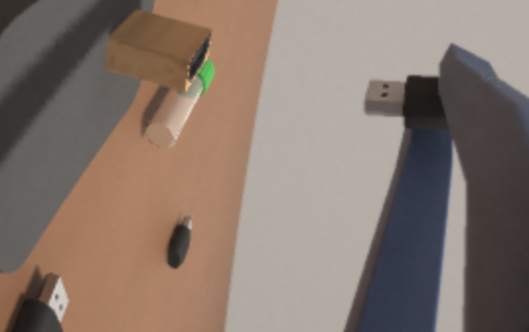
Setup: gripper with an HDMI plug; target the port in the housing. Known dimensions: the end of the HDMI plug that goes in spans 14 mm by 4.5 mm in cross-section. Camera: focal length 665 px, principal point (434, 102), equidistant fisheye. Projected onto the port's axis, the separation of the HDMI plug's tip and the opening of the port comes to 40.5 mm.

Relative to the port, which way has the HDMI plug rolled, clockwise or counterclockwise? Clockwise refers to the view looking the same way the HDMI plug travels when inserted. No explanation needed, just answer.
clockwise
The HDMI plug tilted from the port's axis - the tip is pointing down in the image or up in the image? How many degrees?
down, 12°
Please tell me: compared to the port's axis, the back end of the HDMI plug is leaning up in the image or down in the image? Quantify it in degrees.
up, 12°
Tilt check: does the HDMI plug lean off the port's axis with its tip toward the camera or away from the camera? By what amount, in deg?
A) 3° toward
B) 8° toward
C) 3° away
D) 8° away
D
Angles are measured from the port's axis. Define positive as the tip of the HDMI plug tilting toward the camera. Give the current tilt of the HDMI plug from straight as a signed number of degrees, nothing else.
-8
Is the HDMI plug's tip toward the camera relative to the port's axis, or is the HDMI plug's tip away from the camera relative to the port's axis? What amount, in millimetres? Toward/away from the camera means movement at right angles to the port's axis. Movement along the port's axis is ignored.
Unclear from this view: probably between 0.0 mm and 11.0 mm away. A closer look or another angle would help.
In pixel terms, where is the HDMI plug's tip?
(366, 98)
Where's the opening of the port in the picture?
(198, 59)
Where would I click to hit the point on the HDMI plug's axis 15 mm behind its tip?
(430, 102)
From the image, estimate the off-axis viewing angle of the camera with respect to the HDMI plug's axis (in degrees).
86°
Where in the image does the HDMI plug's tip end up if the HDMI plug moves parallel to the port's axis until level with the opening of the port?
(202, 54)
